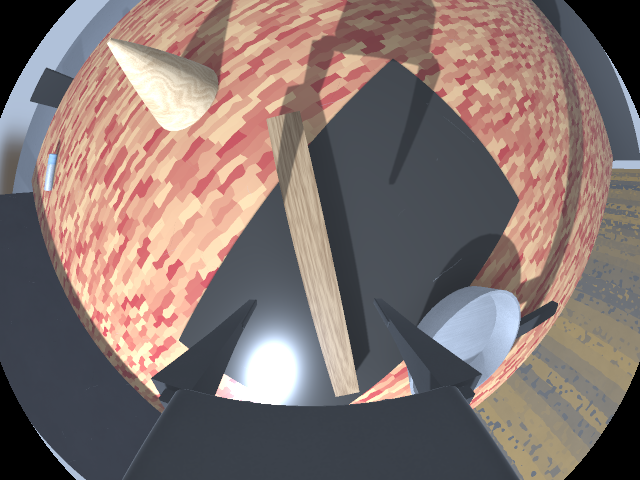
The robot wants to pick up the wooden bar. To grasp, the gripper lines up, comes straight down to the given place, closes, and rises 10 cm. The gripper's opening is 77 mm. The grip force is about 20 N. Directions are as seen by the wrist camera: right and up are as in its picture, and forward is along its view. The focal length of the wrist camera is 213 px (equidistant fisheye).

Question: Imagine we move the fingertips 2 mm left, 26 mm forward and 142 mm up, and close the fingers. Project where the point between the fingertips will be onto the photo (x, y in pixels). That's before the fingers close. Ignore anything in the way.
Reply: [314, 119]

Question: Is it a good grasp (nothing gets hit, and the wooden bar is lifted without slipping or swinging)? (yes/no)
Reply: no

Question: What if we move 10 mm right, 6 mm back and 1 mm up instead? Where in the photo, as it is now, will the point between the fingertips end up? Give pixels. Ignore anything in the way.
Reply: [330, 303]

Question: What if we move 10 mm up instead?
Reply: [315, 287]

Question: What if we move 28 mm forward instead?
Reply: [316, 292]

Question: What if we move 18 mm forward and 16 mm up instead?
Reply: [315, 274]

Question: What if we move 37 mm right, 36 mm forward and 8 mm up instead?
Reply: [362, 279]

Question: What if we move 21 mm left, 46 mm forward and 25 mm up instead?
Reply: [291, 257]

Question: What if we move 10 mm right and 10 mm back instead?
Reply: [331, 307]
